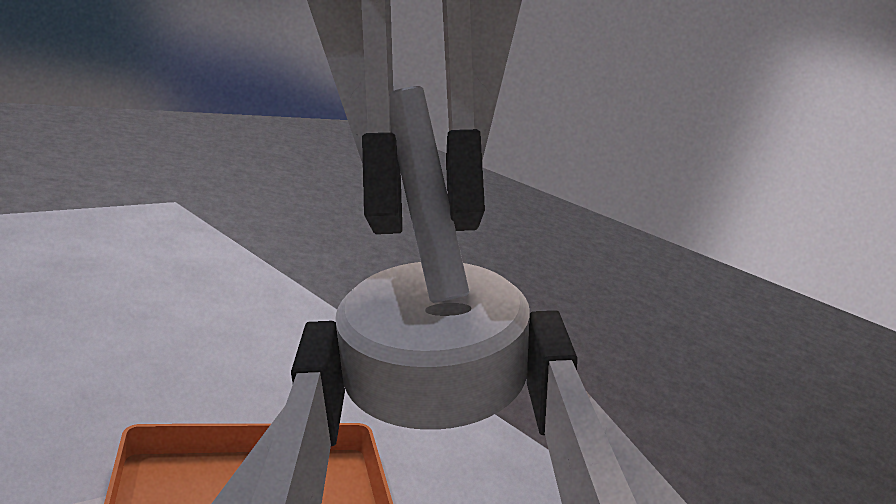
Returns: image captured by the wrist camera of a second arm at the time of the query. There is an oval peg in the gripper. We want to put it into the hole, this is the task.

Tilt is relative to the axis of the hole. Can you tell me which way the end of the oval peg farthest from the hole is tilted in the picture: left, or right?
Left

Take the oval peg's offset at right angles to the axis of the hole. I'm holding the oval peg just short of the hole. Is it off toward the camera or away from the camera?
It's off away from the camera.

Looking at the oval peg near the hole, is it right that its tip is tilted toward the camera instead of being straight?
Yes

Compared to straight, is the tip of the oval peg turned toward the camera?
Yes

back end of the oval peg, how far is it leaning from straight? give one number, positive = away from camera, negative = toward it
+25°
